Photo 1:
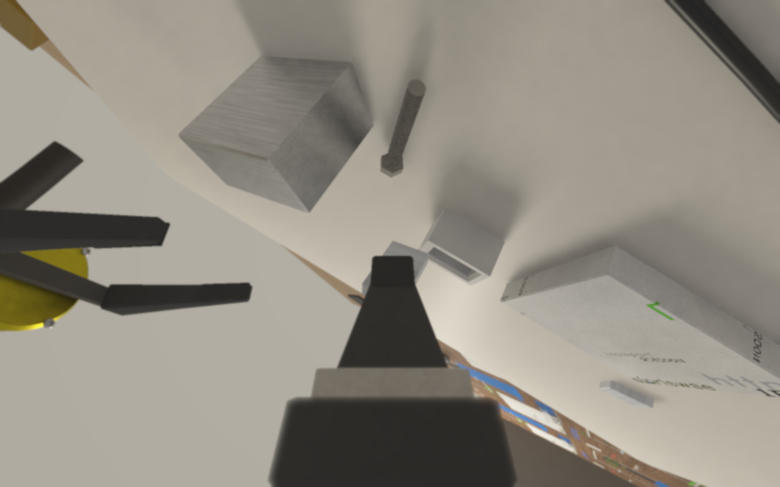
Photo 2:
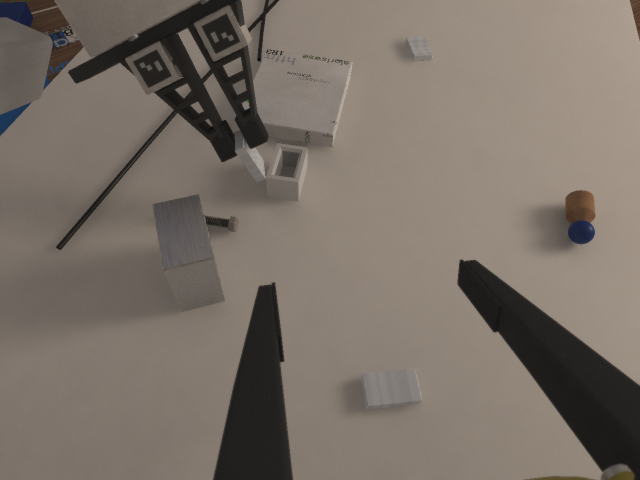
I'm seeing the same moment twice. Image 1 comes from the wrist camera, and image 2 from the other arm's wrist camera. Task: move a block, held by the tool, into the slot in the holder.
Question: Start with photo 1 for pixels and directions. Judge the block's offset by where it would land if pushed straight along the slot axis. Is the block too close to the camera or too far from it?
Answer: Too close
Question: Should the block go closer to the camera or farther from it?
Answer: Farther
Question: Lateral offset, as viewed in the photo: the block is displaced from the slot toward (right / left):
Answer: Left
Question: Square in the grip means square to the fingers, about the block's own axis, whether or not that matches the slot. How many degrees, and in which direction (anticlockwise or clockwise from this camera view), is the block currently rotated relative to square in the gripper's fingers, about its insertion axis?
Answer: 5°, clockwise
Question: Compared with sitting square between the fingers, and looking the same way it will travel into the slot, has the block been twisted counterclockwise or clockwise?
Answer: clockwise
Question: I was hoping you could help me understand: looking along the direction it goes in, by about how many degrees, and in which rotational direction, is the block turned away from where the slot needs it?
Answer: 18° counterclockwise
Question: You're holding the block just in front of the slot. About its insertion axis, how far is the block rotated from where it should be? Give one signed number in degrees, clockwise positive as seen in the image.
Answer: -18°
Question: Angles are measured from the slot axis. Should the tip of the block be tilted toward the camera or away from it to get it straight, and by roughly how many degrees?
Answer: Toward the camera, 22°
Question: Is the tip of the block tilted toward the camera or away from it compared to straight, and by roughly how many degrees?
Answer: Away from the camera, 22°
